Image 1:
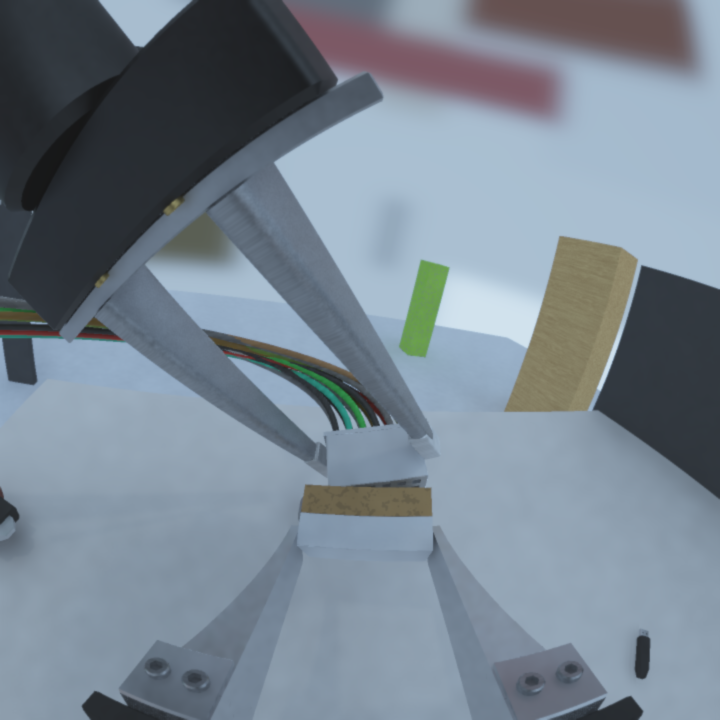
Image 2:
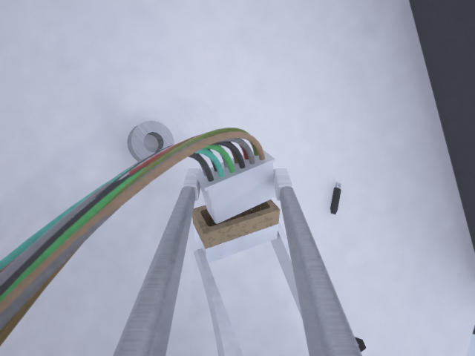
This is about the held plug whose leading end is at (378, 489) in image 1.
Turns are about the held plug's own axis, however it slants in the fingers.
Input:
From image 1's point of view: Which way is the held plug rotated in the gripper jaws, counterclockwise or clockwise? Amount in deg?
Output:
26 degrees clockwise
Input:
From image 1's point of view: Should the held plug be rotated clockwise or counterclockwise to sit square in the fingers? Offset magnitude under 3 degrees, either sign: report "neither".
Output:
Counterclockwise
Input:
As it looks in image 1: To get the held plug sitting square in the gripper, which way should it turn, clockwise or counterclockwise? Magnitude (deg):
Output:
26 degrees counterclockwise
